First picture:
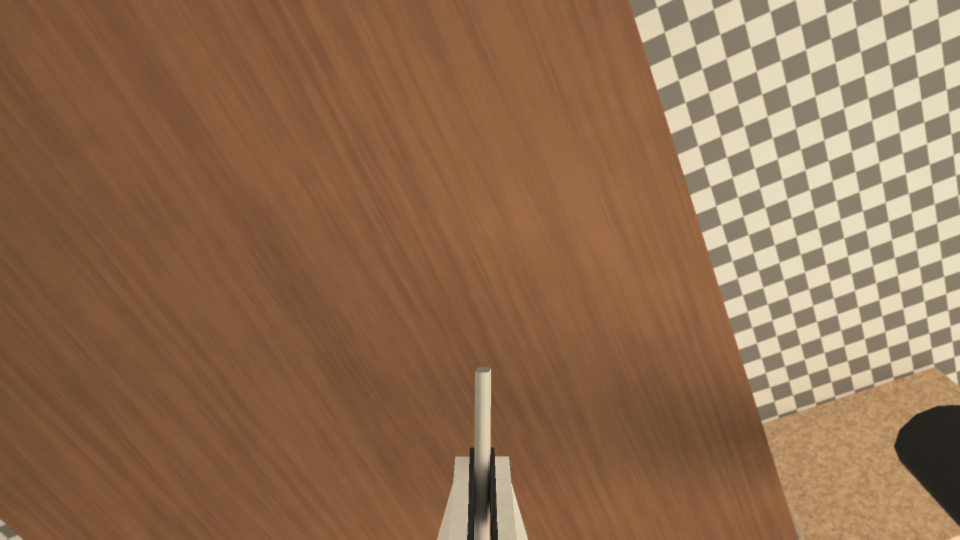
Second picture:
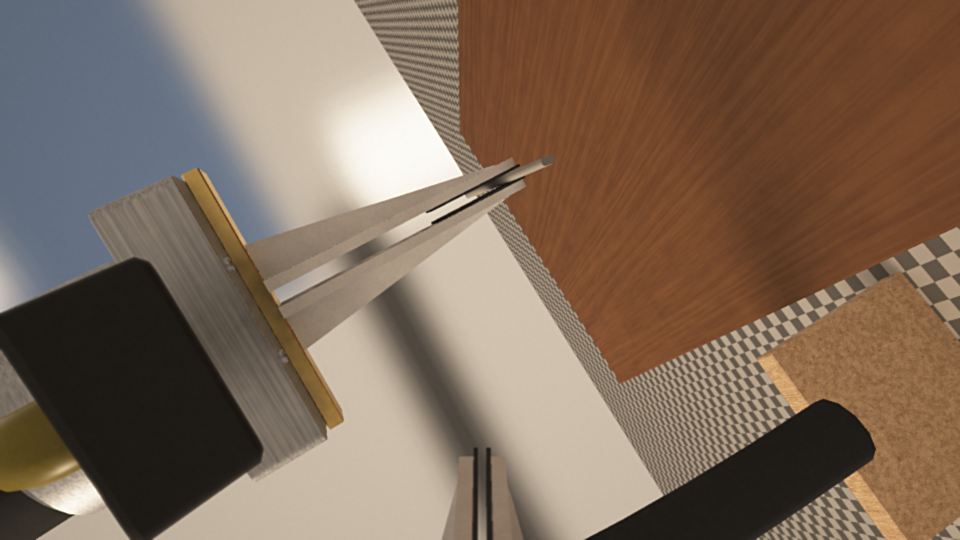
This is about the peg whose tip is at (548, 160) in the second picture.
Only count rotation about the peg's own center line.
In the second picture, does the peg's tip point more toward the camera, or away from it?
Toward

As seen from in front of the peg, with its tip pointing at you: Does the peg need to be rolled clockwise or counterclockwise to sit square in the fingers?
Counterclockwise
